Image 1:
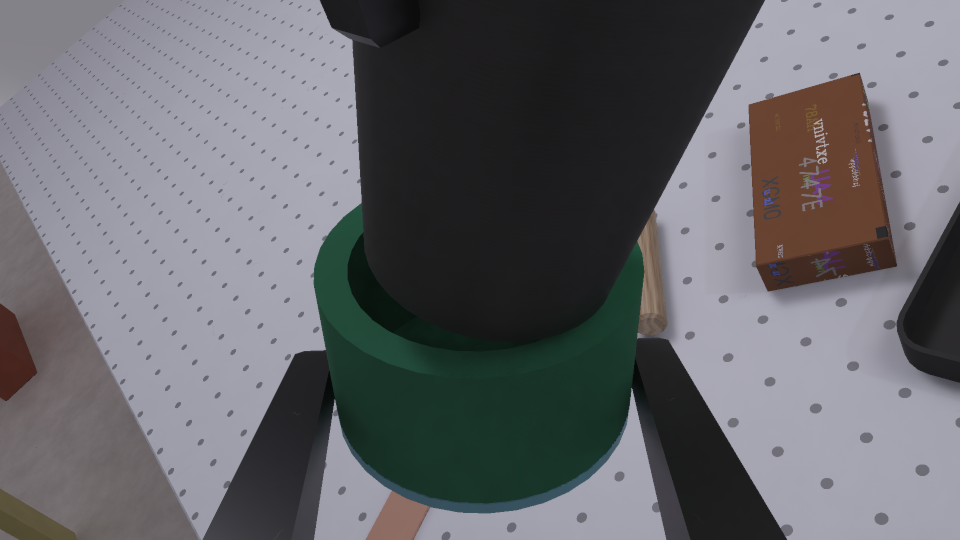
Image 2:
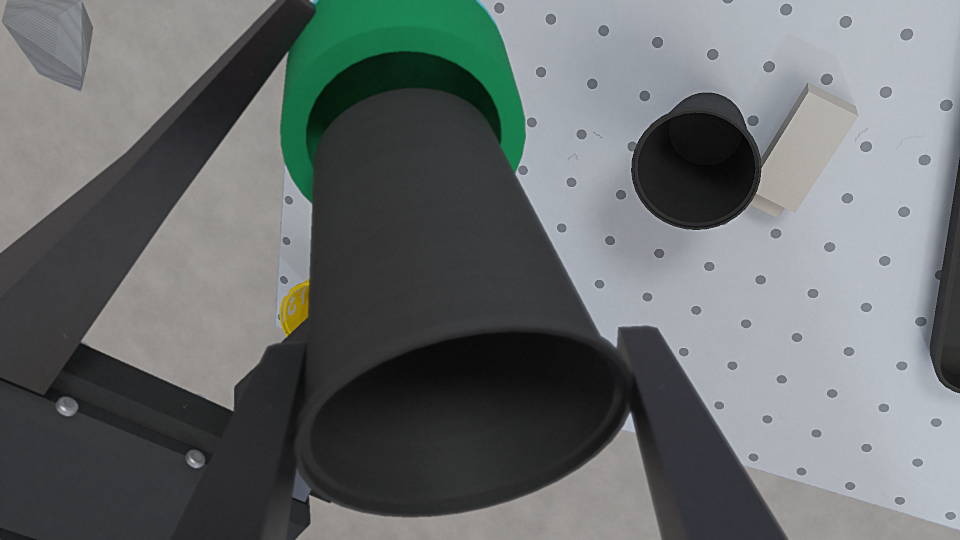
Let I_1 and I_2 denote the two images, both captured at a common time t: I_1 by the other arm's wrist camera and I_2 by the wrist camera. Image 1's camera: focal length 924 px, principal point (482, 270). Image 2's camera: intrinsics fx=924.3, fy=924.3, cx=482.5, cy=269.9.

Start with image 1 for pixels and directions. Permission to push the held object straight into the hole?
Not yet. Tilt the held object's rear end 10° to the left and 3° away from the viewer, pivoting on its leading end. Shift the held object 2 mm to the left and 2 mm away from the viewer. Then slide it straight in.
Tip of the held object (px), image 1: (490, 248)
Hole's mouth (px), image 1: (478, 259)
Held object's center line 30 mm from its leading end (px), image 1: (530, 67)
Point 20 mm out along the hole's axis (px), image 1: (474, 144)
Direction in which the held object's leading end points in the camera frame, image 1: [-0.16, 0.73, 0.67]
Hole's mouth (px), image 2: (404, 140)
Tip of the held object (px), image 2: (406, 162)
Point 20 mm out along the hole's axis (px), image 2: (410, 198)
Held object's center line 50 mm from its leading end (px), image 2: (453, 366)
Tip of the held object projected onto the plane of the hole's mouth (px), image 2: (405, 152)
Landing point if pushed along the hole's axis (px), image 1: (491, 268)
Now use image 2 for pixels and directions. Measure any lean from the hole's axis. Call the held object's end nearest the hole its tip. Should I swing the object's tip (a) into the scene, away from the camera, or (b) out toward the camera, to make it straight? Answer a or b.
a
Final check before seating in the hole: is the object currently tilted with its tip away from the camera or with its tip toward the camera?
It is tilted with its tip 10° toward the camera.
